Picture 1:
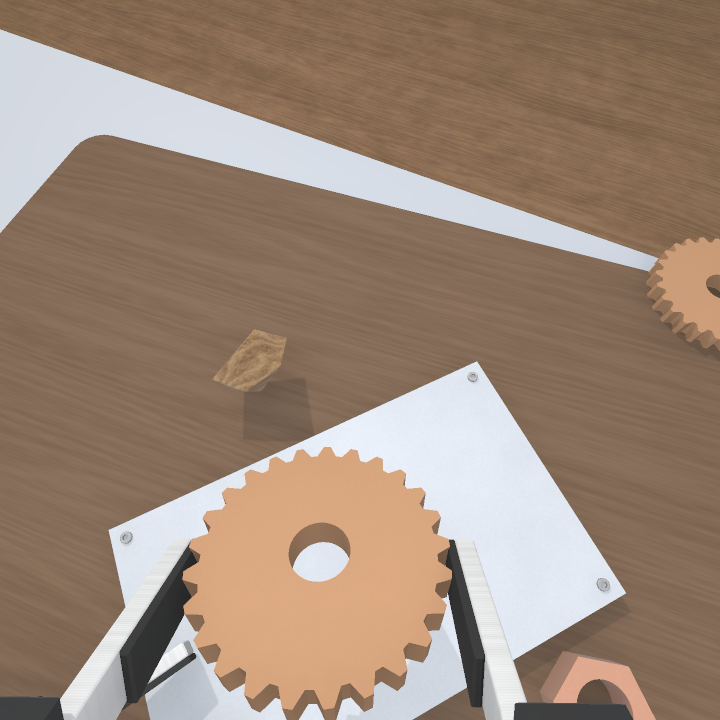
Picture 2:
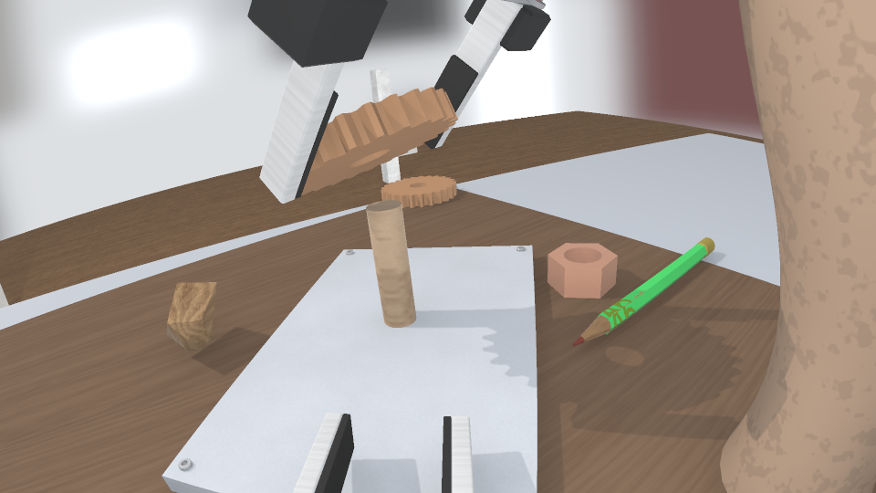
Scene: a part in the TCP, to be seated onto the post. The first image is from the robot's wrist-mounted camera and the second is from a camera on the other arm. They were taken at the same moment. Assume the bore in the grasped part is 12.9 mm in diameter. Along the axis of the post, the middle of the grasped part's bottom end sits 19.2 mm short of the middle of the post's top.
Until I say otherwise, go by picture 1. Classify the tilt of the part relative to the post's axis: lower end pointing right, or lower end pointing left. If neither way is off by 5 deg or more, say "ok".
ok

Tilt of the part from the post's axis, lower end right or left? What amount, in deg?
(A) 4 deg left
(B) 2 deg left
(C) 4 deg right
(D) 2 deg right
B

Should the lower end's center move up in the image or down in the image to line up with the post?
up

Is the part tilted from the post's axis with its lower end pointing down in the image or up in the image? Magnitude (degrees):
down, 24 deg

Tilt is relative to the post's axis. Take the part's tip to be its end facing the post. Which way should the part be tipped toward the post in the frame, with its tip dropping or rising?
rising

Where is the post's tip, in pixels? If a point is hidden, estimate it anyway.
(382, 532)

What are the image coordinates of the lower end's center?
(321, 569)

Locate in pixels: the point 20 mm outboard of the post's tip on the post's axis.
(383, 523)

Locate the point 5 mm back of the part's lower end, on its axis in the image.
(320, 558)

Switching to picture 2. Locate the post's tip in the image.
(383, 205)

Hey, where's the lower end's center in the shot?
(368, 158)

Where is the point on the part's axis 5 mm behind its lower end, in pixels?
(361, 142)

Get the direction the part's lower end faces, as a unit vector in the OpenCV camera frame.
[0.40, 0.91, 0.10]

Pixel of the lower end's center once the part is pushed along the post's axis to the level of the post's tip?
(377, 222)

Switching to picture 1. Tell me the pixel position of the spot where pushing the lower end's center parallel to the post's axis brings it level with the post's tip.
(330, 571)

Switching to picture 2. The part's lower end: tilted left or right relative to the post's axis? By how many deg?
right, 16 deg
